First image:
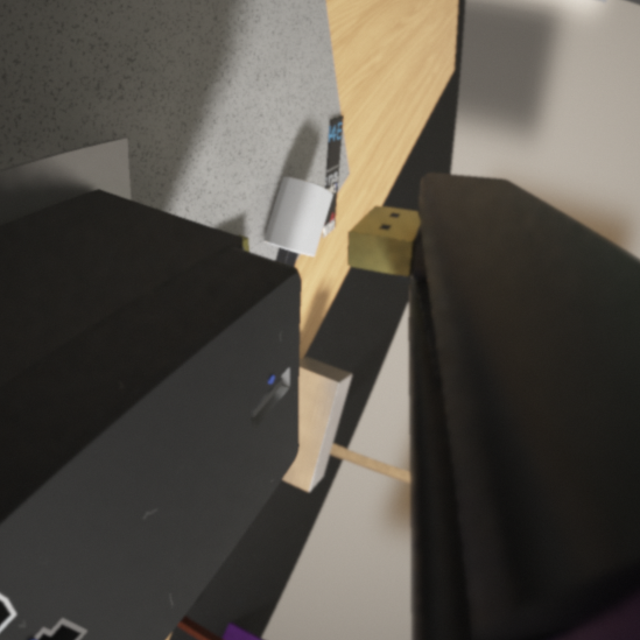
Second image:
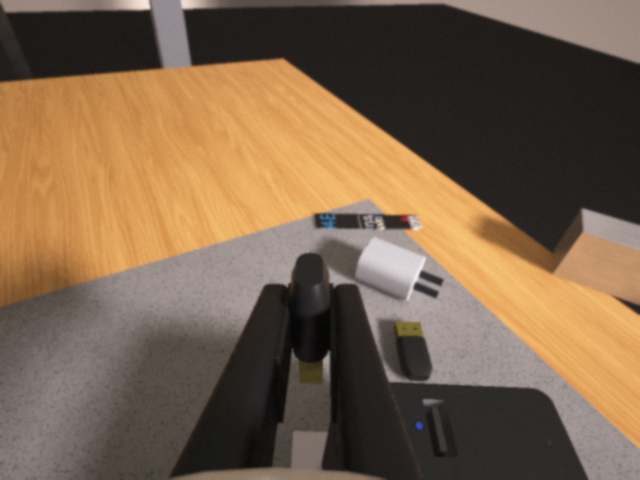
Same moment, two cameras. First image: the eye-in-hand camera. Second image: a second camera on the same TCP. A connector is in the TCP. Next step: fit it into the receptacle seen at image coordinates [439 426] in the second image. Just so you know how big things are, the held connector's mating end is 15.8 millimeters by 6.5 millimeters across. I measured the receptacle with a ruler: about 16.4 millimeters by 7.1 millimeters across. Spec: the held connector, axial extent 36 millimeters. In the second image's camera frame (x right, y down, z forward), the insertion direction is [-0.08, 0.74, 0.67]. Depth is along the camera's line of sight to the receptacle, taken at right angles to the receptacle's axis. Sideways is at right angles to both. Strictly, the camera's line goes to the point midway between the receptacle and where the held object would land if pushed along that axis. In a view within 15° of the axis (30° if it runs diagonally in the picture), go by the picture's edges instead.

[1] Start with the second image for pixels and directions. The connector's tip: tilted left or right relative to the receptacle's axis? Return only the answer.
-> right
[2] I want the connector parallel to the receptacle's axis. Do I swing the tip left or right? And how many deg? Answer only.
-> left, 5.8 degrees
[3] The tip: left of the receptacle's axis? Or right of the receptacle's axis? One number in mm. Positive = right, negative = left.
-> -41
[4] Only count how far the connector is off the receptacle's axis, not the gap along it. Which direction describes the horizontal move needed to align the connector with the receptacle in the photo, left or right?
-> Right
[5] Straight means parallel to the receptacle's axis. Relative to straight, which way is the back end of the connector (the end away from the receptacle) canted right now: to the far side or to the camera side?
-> Far side
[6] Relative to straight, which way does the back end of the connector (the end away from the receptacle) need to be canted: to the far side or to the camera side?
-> Camera side
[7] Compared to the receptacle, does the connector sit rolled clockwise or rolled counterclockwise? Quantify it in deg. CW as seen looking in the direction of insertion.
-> counterclockwise, 0.1 degrees
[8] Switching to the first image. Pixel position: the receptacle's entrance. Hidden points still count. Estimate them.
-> [271, 398]
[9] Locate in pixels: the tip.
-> [361, 233]
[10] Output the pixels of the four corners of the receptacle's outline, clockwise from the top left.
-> [289, 366], [289, 387], [253, 431], [250, 411]
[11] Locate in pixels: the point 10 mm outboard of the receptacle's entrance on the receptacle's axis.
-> [310, 415]
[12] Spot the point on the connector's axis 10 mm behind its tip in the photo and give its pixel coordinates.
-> [413, 241]
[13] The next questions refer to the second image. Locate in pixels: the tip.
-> [312, 359]
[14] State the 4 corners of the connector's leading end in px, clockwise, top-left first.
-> [302, 338], [323, 338], [323, 384], [299, 384]
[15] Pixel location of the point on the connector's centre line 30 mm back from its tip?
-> [309, 287]
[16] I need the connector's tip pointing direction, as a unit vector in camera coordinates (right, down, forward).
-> [0.00, 0.79, 0.61]
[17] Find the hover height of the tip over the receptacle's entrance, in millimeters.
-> 12 mm
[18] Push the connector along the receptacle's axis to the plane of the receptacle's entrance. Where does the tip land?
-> [310, 380]
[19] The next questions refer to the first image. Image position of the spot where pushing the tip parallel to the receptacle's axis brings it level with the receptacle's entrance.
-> [305, 217]
